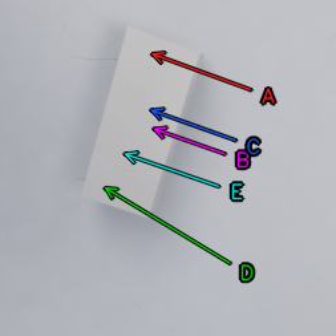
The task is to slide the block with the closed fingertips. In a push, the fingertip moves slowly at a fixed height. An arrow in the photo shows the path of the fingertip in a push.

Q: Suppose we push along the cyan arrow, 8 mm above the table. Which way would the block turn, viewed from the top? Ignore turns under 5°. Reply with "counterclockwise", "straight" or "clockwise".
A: clockwise
